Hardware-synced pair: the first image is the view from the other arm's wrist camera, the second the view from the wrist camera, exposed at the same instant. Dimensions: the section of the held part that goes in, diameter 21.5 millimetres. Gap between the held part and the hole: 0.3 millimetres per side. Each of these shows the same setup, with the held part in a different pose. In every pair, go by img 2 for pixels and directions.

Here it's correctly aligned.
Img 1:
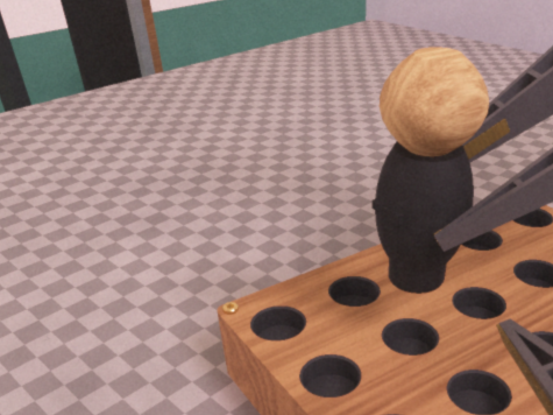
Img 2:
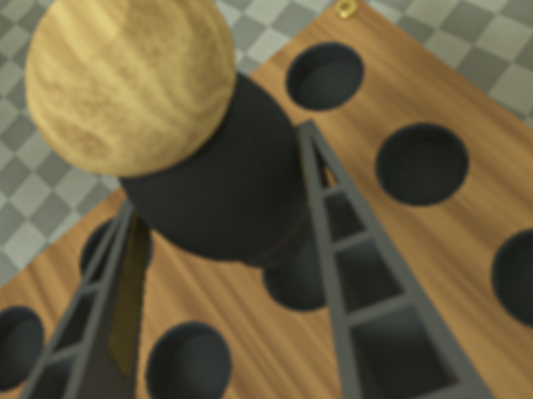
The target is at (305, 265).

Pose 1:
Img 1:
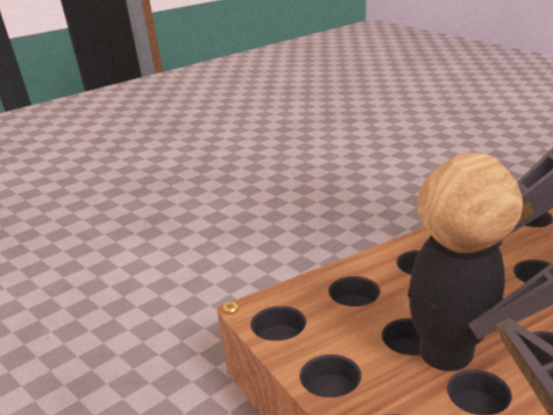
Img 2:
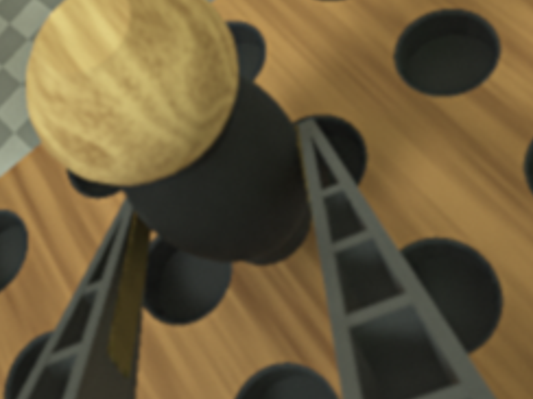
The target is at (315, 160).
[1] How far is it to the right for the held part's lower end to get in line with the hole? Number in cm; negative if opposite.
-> 1.19
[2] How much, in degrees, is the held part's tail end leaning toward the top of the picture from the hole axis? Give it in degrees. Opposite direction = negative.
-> 0.0
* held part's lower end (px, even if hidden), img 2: (267, 220)

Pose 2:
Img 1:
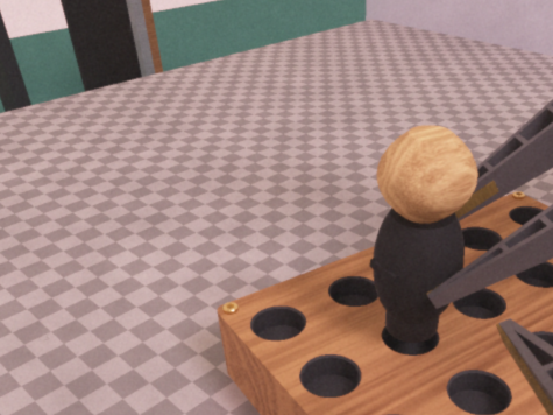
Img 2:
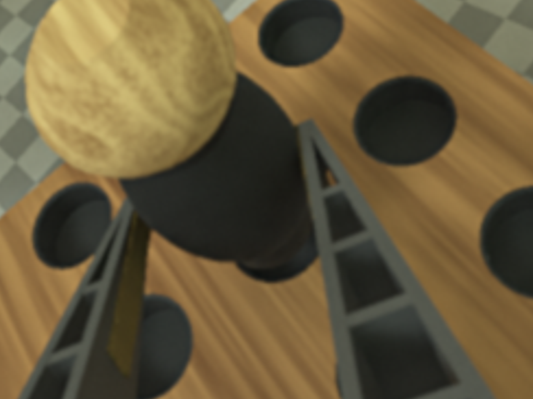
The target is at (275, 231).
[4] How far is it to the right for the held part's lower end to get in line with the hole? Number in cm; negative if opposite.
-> 0.01
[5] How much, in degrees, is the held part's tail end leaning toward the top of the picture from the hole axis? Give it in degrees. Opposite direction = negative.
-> -0.2
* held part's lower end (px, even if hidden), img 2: (267, 222)

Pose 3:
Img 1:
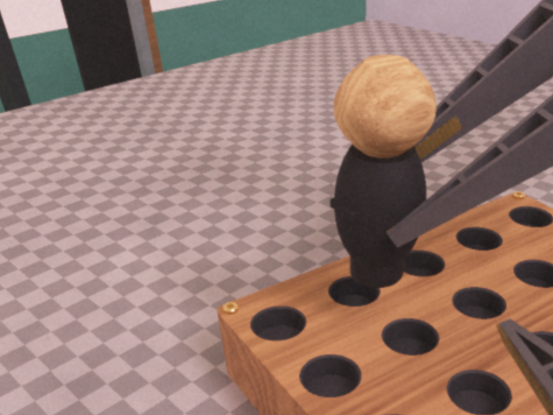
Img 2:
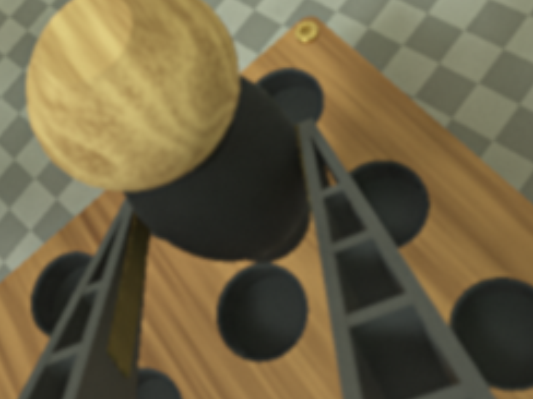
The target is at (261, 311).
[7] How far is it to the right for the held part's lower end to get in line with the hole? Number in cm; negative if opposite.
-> -0.97
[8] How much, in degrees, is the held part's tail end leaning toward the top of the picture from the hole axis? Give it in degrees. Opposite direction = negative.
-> -0.1
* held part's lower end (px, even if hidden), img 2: (266, 217)
